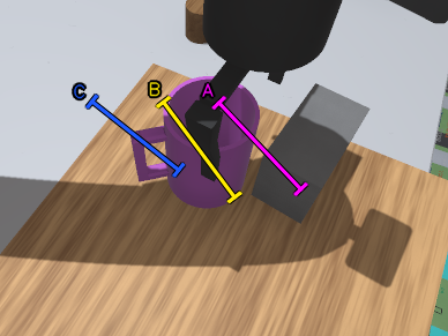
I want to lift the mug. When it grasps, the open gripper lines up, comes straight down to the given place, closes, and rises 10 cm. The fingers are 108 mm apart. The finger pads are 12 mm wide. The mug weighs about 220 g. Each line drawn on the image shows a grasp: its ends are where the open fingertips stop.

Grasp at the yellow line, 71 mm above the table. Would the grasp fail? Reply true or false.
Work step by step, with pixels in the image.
Open fingertips: (163, 102) and (234, 197)
Way in: clear.
The fingers overlap it by 23 mm from their tips.
Width at the pads: 67 mm
Once gripped, the pads press on it about 20° from head-on.
Weight: about 220 g
Center of mass: (201, 151), 13 mm horizontally from the middle of where it's gripped
The pads can hold that.
Answer: false
